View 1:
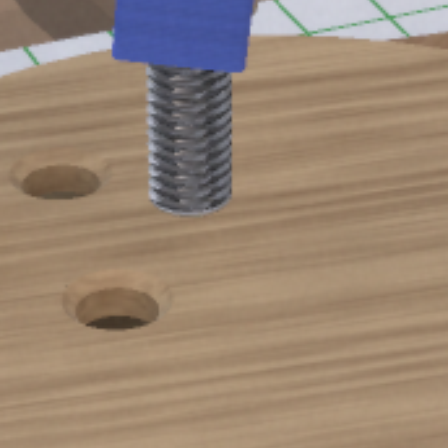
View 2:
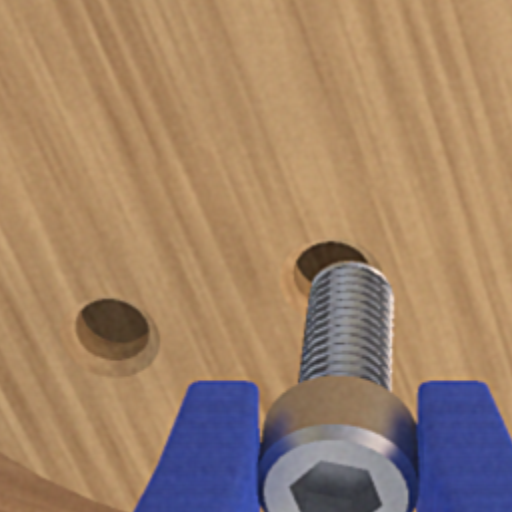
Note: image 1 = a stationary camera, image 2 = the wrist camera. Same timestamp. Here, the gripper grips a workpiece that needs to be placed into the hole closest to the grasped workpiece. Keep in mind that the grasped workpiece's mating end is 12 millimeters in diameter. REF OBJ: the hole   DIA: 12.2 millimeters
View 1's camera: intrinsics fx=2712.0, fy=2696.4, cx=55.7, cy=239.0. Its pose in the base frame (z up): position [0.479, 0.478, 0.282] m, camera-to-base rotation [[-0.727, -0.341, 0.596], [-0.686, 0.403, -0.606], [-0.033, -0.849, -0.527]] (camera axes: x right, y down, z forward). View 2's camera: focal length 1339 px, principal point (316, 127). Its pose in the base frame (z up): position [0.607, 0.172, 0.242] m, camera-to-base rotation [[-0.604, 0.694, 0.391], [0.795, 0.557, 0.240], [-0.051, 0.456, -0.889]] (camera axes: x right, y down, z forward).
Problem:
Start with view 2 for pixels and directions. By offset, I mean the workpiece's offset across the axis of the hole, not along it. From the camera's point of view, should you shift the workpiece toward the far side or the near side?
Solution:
The far side
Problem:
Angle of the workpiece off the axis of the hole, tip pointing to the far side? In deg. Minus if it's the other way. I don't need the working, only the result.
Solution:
0
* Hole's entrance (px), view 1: (117, 299)
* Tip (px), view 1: (190, 197)
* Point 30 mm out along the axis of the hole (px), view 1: (112, 119)
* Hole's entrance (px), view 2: (331, 281)
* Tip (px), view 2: (351, 294)
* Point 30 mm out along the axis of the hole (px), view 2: (322, 404)
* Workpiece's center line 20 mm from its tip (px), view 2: (344, 385)
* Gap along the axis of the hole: 19.6 mm
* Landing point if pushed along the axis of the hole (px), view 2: (355, 221)
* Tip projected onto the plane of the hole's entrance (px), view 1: (191, 314)
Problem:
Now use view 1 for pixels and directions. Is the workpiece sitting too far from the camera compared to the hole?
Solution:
No
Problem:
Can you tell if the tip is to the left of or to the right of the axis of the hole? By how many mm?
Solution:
Right, 10.7 mm
